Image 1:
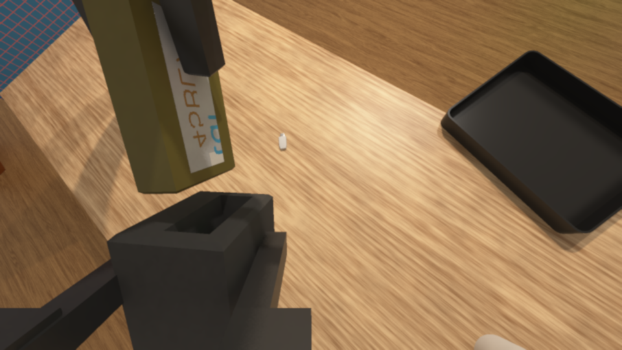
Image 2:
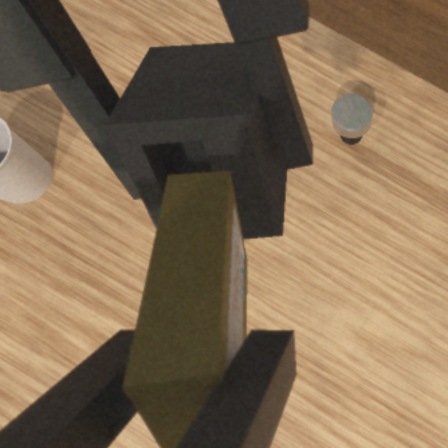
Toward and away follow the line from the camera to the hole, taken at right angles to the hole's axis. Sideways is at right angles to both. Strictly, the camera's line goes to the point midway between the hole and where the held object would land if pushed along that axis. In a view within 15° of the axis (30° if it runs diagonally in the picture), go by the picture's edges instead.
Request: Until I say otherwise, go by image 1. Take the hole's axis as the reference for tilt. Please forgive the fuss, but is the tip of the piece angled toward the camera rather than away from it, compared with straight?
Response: Yes

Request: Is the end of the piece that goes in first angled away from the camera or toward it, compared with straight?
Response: toward

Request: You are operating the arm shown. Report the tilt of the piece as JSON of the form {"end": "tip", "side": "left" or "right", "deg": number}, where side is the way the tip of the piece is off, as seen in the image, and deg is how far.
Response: {"end": "tip", "side": "right", "deg": 5}

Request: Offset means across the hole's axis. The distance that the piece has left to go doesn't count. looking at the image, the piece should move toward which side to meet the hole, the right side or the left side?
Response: the right side

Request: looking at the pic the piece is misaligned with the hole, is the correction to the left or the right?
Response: to the right

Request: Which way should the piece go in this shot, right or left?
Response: It should go right.

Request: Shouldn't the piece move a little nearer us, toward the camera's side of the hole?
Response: Yes

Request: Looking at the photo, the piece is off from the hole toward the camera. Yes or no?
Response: No

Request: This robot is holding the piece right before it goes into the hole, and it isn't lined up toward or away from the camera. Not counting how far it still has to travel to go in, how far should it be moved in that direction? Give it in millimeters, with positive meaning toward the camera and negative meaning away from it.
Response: +4.8 mm
